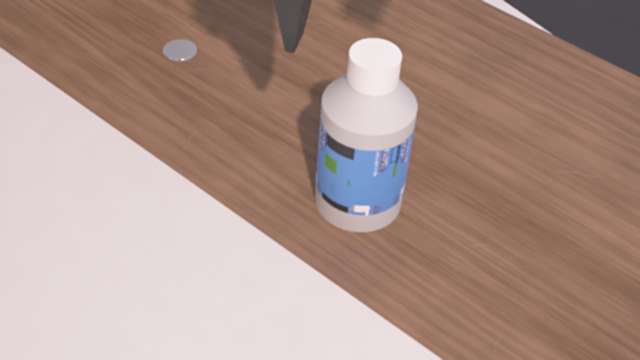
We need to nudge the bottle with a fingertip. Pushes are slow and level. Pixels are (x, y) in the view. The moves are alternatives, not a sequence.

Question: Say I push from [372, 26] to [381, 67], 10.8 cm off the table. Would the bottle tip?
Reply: Yes

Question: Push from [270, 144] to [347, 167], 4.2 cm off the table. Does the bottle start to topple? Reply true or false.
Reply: false
